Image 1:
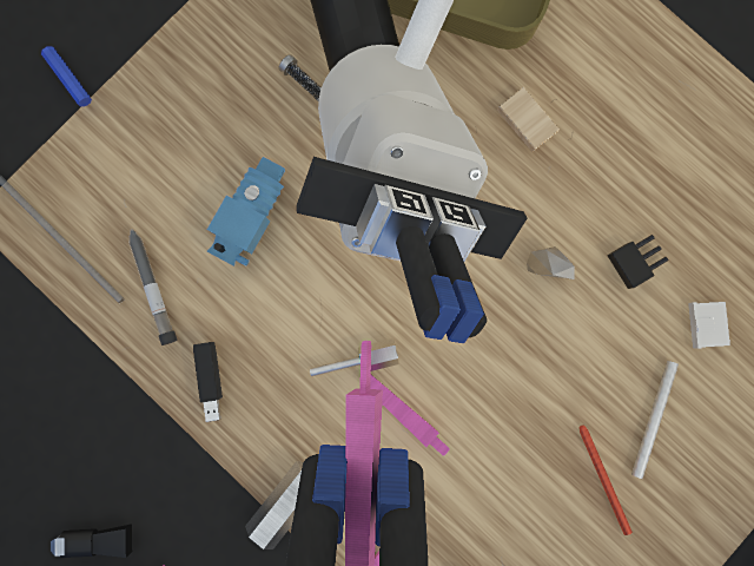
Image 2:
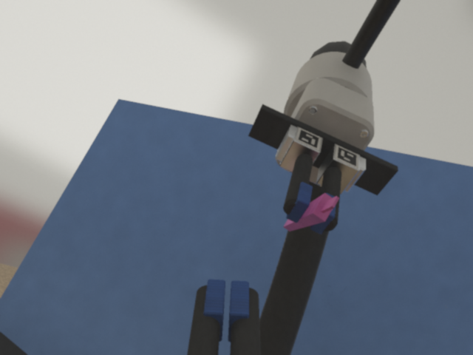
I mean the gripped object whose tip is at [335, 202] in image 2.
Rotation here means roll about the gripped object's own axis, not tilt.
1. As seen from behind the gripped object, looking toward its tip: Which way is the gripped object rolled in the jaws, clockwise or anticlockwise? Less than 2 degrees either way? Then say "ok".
anticlockwise

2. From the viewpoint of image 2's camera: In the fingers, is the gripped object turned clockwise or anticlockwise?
clockwise

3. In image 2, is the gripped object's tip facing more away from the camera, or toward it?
toward
